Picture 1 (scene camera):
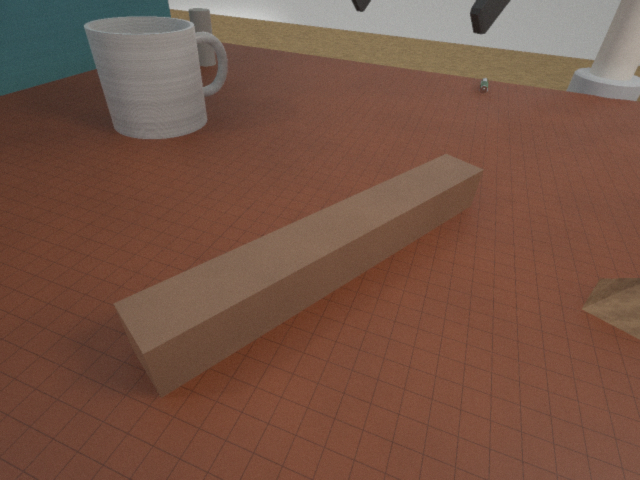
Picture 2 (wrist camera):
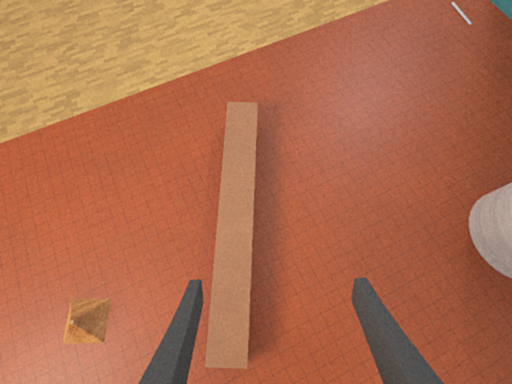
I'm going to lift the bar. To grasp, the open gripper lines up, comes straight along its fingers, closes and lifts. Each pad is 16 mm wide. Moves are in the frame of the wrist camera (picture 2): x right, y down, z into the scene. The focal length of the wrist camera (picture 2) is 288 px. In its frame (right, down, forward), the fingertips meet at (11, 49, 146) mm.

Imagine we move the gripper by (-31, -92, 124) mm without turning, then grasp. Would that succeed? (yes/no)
no

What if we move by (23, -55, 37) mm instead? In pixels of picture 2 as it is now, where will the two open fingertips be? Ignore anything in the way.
(249, 183) and (369, 182)

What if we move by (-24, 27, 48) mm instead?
(180, 305) and (293, 304)

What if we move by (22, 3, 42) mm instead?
(248, 271) and (365, 270)

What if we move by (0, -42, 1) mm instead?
(203, 206) and (351, 204)
